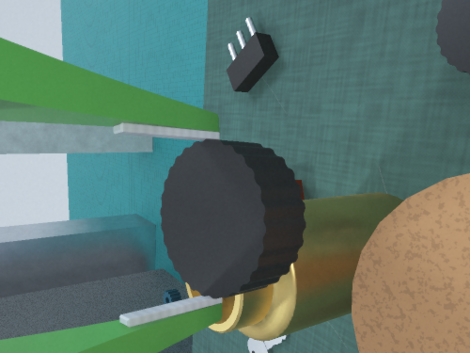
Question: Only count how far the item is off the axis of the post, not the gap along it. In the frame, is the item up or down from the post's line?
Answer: It's up from the line in the frame.
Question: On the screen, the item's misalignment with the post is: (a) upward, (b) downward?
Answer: (a) upward
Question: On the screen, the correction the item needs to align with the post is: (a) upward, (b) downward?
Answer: (b) downward
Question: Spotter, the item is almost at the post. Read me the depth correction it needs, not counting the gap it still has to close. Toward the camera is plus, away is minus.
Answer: -33.9 mm
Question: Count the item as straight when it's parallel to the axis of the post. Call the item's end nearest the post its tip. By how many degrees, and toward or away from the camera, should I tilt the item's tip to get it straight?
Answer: 8 degrees, toward the camera.
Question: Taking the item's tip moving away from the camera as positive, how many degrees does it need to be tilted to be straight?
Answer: -8°
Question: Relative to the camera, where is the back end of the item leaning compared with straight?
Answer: Toward the camera
